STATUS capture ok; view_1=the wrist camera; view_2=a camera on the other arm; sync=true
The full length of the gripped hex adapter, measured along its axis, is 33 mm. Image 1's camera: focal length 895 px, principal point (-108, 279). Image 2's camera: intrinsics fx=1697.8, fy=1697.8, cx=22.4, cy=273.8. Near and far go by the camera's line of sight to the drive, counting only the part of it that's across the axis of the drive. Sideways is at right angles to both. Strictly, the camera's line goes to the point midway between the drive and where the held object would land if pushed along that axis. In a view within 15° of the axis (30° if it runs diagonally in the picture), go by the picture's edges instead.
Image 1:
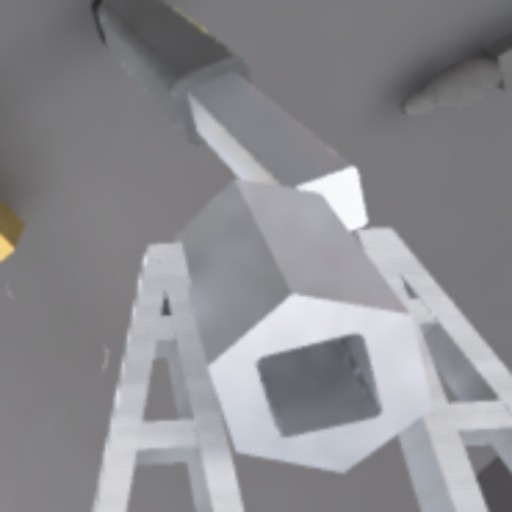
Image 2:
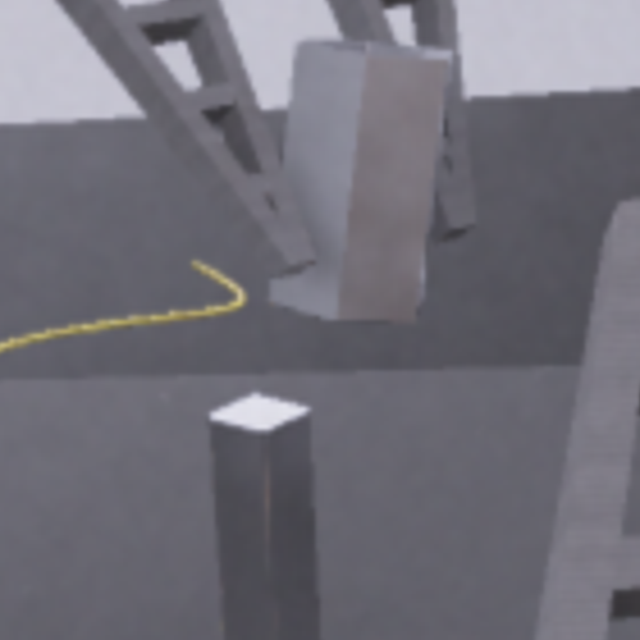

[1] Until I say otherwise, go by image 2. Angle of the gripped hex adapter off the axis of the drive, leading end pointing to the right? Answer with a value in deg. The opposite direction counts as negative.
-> -9
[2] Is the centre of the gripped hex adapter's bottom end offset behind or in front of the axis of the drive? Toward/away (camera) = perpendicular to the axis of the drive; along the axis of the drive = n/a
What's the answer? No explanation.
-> Behind
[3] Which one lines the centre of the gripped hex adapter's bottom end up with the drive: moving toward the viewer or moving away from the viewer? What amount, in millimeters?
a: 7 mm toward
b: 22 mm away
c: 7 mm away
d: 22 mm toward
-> a
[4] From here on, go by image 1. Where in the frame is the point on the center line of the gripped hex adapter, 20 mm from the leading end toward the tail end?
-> (289, 323)
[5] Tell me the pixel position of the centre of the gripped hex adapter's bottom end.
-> (255, 250)
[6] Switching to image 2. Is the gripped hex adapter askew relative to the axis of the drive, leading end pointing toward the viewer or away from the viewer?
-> Toward
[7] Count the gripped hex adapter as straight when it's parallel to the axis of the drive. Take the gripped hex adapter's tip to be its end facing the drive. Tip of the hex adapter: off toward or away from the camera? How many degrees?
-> Toward, 3°
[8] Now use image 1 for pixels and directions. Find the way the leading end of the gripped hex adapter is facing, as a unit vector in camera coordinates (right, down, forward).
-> [0.17, -0.43, 0.89]
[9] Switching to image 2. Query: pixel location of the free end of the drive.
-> (258, 412)
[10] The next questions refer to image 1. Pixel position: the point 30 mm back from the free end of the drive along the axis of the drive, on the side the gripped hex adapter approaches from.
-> (439, 314)
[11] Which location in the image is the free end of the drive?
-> (327, 207)
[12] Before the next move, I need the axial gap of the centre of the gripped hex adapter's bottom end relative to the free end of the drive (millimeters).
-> 12
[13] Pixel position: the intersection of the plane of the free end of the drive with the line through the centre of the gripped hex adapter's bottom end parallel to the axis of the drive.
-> (227, 214)
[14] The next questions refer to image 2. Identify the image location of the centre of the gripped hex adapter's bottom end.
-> (345, 303)
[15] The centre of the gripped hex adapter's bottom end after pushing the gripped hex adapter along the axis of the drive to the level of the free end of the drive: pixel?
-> (349, 389)
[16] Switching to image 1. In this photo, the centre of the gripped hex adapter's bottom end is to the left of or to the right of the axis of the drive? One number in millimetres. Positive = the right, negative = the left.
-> -10
